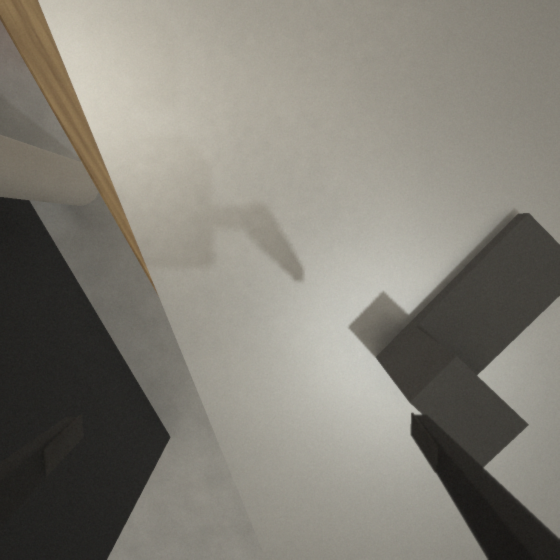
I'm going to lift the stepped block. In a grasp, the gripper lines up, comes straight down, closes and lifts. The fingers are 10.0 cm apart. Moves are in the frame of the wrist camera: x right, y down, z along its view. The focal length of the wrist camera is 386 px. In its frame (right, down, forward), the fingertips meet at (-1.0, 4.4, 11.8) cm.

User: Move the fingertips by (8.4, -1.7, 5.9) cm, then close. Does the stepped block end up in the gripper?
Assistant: No.

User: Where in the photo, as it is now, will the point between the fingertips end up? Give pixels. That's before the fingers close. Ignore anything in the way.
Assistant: (442, 339)

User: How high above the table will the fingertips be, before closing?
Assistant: 4.3 cm
